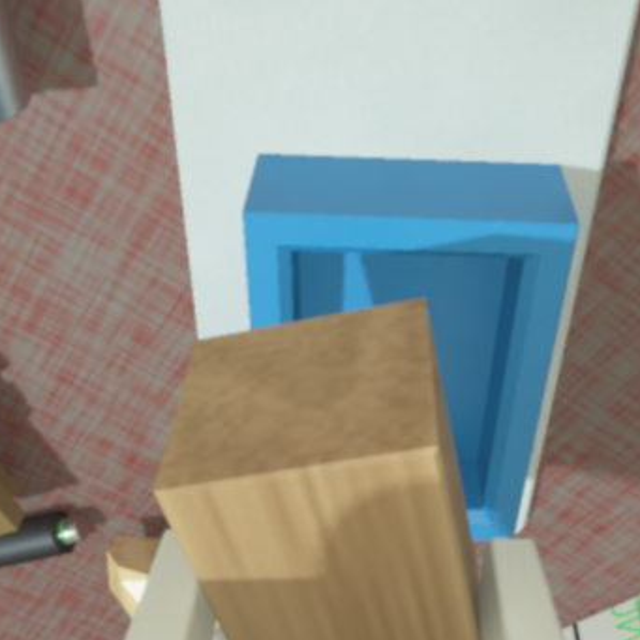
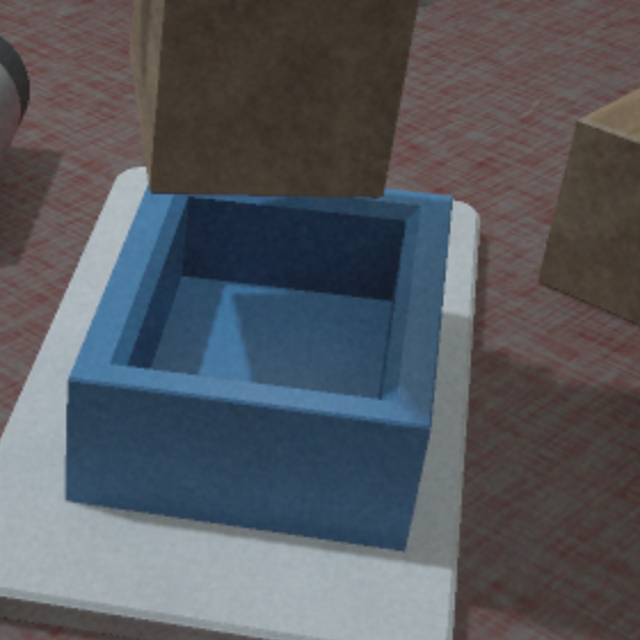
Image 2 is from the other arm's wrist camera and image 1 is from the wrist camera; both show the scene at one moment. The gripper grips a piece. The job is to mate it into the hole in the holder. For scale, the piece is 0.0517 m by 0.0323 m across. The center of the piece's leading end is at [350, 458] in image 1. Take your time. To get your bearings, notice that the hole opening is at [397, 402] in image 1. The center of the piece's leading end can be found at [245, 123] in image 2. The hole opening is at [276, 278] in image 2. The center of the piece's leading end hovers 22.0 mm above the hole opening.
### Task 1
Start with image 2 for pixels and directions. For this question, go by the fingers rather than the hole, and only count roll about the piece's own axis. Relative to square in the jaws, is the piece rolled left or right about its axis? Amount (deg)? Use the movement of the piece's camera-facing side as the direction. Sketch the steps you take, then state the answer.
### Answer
Across its leading end, its midline runs from [142, 121] to [348, 125]
Square in the fingers, that would run from [143, 111] to [349, 135]
So it's rolled about 14° right
Answer: Right, 14 deg
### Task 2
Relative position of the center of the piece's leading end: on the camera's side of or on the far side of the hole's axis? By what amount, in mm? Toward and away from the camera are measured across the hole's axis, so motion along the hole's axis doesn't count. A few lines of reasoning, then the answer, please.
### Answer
Image 2: leading end at [245, 123], hole at [276, 278]
Image 1: leading end at [350, 458], hole at [397, 402]
Let g be the gap along the axis, d the offset away from image 2's camera, and s the offset to the right in image 2
s ≈ -7.3 mm
In image 2 it looks 22.3 mm out along the axis: 0.87 g + 0.48 d + 0.01 s = 22.3
In image 1 it looks 8.6 mm out along the axis: 0.62 g - 0.79 d - 0.01 s = 8.6
Solving: g = 22.1 mm, d = 6.6 mm
Answer: Far side, 6.6 mm
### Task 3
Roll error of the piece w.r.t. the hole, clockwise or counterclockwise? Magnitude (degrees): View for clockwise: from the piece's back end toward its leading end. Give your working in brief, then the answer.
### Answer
Across its leading end, its midline runs from [142, 121] to [348, 125]
Matched to the hole, that would run from [143, 111] to [349, 135]
So it's rolled about 14° counterclockwise
Answer: Counterclockwise, 14 deg
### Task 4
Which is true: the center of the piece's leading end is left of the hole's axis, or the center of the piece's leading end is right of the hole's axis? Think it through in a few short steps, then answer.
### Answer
Leading end at [245, 123], hole at [276, 278]
Gap along the axis ≈ 22.0 mm
Pushed straight in, it lands at [232, 255]
Its miss has a component of 46.8 px left
Scale that way ≈ 6.38 px/mm
Offset = 46.8 / 6.38 = 7.3 mm
Answer: Left
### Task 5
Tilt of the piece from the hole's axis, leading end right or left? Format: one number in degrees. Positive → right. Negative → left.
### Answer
-1
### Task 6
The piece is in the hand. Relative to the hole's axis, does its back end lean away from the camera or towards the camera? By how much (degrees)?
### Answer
Away, 2 deg
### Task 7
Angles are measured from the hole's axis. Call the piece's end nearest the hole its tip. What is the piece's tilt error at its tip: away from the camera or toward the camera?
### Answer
The tip is off by 2° toward the camera.
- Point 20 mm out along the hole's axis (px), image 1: [398, 479]
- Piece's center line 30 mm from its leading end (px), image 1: [345, 606]
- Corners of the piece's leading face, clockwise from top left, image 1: [202, 340], [421, 299], [471, 555], [295, 580]
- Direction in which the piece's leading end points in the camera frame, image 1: [0.01, -0.65, 0.76]
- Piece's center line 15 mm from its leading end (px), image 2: [257, 22]
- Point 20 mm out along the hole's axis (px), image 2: [291, 157]
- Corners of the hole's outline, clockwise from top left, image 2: [189, 185], [408, 209], [383, 392], [125, 358]
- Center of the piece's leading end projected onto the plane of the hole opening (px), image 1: [354, 374]
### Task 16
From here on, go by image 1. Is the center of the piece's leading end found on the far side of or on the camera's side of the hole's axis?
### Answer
Camera's side
